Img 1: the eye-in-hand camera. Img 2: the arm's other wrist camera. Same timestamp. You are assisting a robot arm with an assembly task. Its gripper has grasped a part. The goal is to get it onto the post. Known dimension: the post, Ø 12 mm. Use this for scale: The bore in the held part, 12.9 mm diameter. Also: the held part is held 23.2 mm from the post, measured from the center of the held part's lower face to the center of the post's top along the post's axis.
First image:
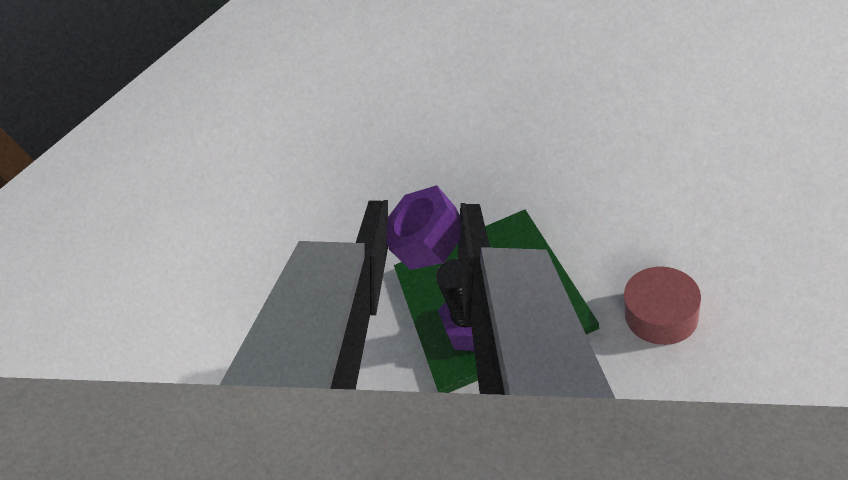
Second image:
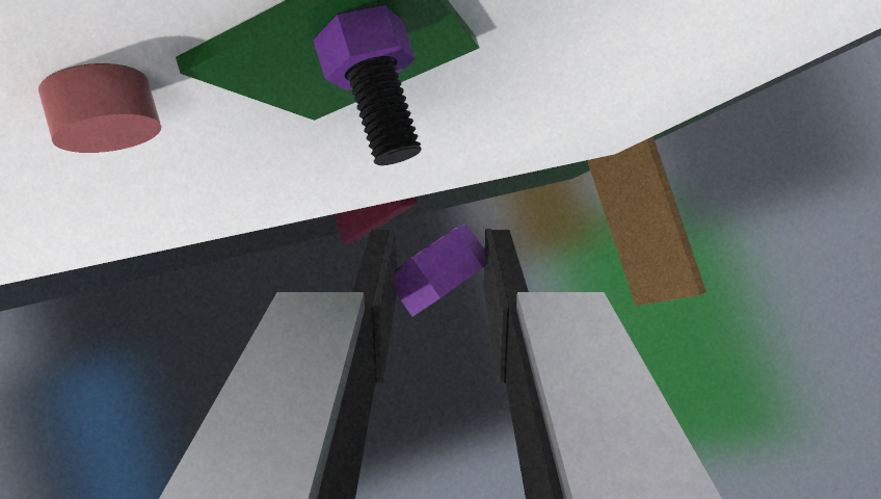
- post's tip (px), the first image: [453, 272]
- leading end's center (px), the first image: [434, 238]
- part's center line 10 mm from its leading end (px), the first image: [413, 217]
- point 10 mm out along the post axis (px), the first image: [445, 252]
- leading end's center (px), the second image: [426, 250]
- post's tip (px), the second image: [398, 157]
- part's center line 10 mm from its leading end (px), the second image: [452, 287]
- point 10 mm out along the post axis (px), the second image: [411, 197]
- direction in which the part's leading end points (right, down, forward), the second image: [-0.57, -0.82, 0.05]
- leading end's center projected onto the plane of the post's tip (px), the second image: [395, 151]
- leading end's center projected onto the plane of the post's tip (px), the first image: [453, 287]
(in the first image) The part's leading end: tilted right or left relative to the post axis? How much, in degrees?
right, 16.7°
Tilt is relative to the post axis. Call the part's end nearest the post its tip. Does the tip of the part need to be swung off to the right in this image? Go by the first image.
No.
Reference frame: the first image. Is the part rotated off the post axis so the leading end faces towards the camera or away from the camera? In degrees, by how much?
towards, 5.6°
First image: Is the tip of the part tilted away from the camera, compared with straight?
No
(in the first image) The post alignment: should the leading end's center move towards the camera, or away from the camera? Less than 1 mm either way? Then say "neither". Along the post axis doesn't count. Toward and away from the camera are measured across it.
away
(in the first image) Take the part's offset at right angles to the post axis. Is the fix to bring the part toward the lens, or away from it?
Away from the lens, 5.6 mm.
